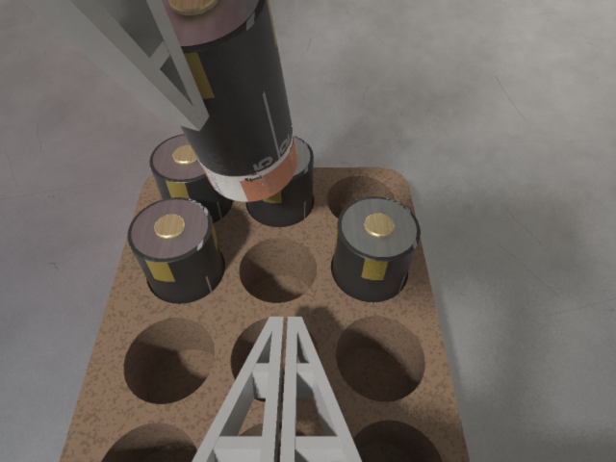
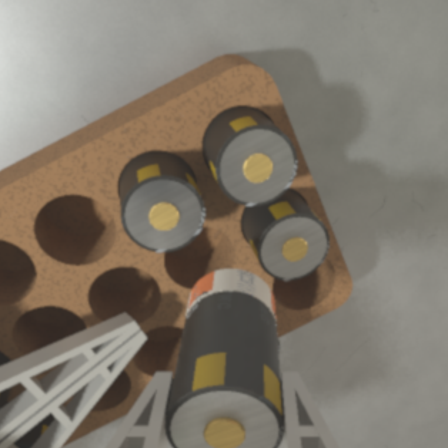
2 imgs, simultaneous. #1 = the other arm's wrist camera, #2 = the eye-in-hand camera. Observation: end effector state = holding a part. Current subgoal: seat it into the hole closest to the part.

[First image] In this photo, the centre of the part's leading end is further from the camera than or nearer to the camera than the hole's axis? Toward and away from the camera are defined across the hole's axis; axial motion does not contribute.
Further
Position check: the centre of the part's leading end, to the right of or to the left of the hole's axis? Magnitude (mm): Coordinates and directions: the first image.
4.8 mm left
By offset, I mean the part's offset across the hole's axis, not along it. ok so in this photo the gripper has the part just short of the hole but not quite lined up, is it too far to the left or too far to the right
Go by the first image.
too far to the left
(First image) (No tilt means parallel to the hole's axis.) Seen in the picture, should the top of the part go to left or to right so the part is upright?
right
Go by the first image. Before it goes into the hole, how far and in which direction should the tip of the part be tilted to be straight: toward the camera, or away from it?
11° toward the camera
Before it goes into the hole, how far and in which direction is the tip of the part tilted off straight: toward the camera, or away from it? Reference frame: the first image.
11° away from the camera
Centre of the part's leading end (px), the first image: (252, 162)
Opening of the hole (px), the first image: (278, 268)
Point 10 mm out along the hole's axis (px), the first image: (276, 252)
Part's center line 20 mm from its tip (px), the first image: (235, 114)
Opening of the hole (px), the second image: (200, 259)
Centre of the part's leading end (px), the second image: (231, 305)
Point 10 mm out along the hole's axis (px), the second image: (203, 271)
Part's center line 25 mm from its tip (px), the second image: (228, 358)
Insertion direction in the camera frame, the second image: [-0.23, -0.49, 0.84]
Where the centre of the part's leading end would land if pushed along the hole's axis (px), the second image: (208, 240)
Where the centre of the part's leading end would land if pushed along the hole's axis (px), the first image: (263, 254)
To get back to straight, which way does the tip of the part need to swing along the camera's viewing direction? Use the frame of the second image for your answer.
Toward the camera
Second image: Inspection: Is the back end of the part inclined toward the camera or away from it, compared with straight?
The back end is inclined 4° toward the camera.
